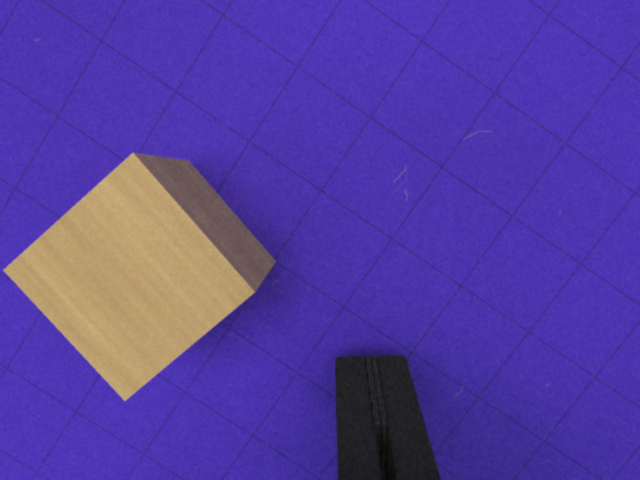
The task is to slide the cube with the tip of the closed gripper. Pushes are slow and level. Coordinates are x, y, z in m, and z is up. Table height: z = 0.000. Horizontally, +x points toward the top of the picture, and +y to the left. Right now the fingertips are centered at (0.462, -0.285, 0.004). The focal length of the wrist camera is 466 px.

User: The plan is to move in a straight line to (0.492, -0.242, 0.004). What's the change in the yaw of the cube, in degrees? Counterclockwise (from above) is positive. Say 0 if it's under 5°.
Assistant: 0

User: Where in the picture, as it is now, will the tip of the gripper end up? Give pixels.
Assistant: (216, 286)

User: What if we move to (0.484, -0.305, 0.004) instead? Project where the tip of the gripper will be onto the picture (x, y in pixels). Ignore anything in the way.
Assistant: (441, 312)

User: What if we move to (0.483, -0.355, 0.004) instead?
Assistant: (623, 318)
